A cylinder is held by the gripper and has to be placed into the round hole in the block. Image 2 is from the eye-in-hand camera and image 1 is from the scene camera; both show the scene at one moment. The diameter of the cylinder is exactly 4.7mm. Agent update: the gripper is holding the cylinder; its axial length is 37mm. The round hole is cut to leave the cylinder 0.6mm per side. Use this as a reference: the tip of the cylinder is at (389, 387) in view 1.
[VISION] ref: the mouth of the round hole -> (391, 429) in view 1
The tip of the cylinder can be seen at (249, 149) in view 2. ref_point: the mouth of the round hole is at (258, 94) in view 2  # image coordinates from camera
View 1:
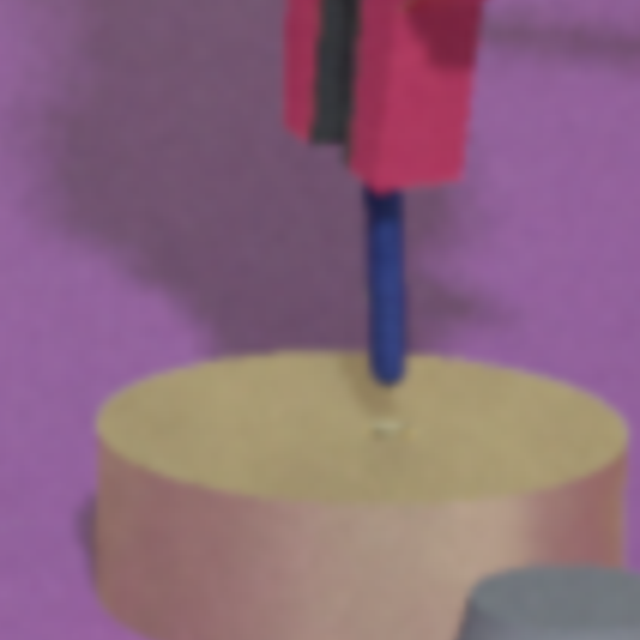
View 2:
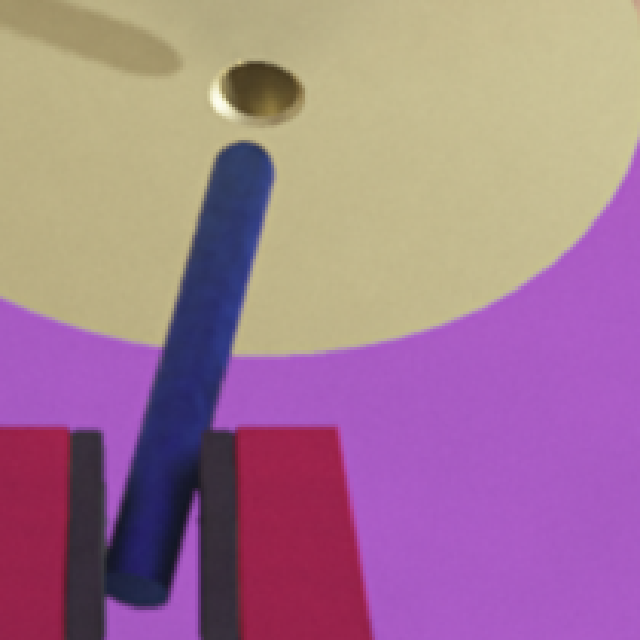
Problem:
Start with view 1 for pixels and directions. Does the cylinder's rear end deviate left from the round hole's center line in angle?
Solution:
yes
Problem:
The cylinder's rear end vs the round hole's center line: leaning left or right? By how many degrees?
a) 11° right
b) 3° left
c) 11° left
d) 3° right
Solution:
b
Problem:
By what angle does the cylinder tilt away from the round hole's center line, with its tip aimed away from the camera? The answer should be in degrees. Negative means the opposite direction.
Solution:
-6
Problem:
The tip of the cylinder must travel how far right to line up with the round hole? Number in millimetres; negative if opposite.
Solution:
0
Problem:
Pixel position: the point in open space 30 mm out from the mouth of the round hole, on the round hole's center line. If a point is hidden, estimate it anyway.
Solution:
(396, 181)
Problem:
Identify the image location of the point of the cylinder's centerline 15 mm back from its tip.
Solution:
(385, 260)
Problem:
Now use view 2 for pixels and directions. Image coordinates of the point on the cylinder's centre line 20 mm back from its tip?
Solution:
(191, 370)
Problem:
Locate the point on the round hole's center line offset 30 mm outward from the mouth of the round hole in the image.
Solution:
(220, 434)
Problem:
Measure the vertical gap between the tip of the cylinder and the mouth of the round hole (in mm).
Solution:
5
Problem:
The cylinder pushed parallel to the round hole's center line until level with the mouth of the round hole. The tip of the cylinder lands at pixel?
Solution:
(255, 97)
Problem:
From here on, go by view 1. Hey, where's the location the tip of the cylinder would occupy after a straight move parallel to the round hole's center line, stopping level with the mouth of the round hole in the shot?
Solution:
(388, 429)
